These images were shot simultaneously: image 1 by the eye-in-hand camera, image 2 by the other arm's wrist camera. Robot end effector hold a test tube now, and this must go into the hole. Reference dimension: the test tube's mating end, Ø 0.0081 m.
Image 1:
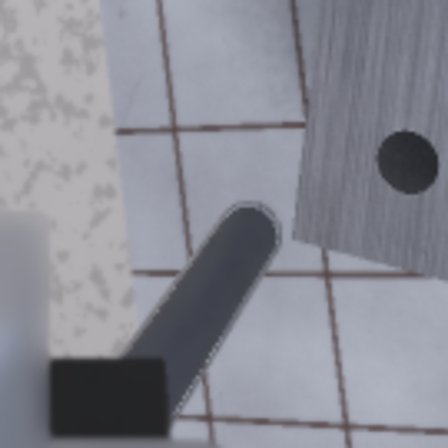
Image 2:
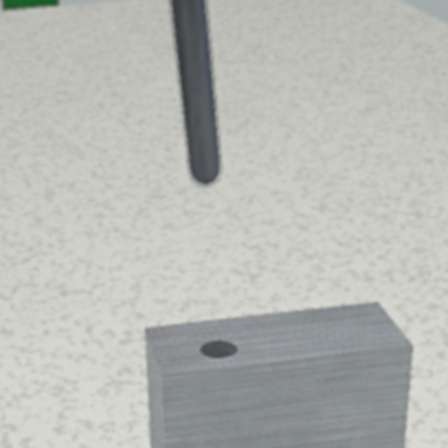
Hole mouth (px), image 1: (407, 162)
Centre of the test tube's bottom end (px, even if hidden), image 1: (257, 222)
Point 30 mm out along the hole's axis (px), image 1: (335, 211)
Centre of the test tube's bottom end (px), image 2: (206, 185)
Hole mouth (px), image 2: (218, 349)
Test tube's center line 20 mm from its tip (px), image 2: (198, 104)
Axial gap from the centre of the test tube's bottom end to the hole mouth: 39 mm
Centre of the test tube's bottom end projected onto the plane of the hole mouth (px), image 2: (209, 337)
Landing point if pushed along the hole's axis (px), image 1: (362, 157)
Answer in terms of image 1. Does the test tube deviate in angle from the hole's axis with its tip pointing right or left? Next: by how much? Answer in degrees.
8.2° left
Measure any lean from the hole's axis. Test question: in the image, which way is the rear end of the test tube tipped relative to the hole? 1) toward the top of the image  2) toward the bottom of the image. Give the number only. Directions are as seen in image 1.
2
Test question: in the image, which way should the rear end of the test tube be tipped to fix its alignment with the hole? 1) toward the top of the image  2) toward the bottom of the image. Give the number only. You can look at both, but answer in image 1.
1
